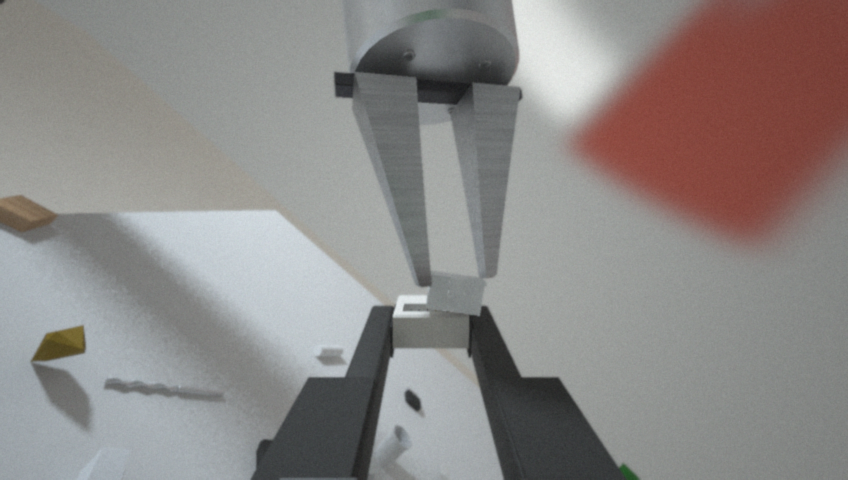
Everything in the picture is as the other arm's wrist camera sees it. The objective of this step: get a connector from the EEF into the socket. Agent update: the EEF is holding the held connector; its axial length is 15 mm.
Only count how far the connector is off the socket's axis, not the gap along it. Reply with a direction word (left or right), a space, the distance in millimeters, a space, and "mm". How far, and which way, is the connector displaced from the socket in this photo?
right 12 mm

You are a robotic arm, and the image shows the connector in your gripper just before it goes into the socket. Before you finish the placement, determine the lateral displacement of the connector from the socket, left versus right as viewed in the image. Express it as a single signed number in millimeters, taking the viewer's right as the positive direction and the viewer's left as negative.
+12 mm

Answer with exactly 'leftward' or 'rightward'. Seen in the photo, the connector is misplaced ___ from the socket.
rightward

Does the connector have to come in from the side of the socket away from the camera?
No

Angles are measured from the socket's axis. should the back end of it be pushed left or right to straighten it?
left

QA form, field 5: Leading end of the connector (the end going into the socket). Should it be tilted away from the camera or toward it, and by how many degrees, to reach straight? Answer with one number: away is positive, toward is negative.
4°
